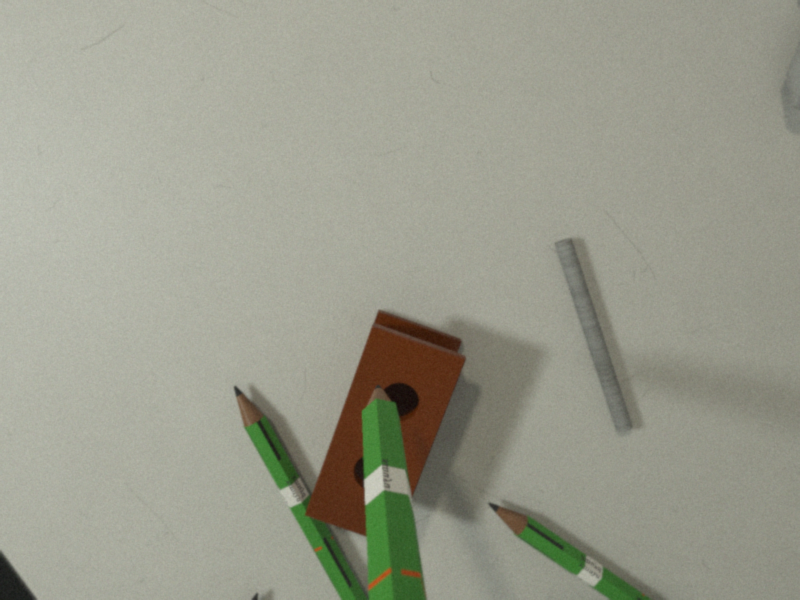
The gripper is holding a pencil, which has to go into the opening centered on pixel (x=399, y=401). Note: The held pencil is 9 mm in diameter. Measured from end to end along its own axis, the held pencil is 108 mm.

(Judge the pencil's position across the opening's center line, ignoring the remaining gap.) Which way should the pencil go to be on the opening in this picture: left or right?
right
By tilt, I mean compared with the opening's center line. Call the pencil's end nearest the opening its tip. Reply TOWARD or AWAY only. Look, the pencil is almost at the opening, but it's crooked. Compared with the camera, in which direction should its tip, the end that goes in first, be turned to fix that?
AWAY
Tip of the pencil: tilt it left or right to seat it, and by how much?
Right by 8.3°
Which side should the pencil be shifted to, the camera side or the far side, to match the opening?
The far side, 14.6 mm.
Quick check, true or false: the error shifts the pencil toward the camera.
True
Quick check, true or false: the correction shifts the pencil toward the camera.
False
